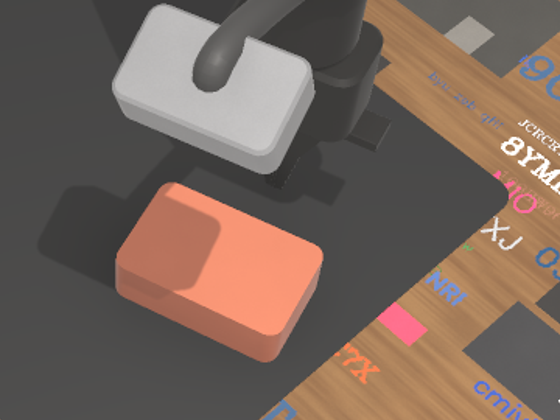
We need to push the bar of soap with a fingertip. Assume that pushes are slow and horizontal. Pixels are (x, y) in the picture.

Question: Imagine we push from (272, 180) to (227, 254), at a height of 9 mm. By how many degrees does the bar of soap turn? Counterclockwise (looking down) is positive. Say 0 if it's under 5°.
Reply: 0
